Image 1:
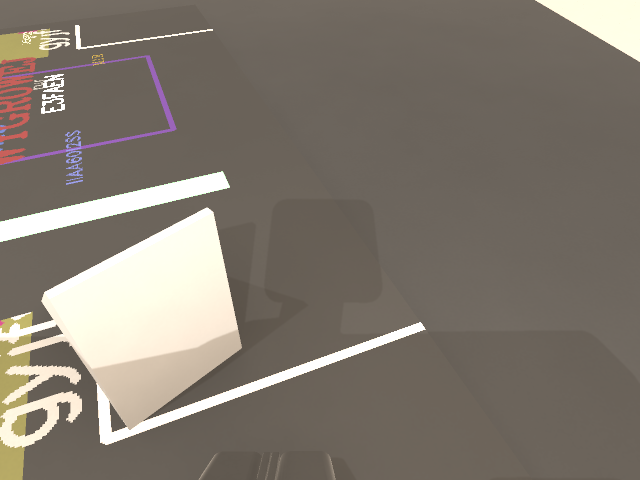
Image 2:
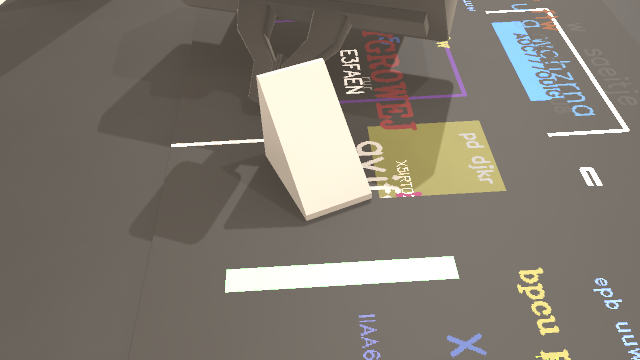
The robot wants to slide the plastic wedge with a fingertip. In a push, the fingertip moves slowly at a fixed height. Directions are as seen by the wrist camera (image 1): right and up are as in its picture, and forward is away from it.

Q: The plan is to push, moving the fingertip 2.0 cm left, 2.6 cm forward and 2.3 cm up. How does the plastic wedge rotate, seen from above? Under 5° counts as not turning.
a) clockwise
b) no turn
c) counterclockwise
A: c

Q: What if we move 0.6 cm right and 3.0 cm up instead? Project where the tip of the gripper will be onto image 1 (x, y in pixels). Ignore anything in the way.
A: (301, 316)

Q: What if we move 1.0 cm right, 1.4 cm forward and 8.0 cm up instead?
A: (323, 73)
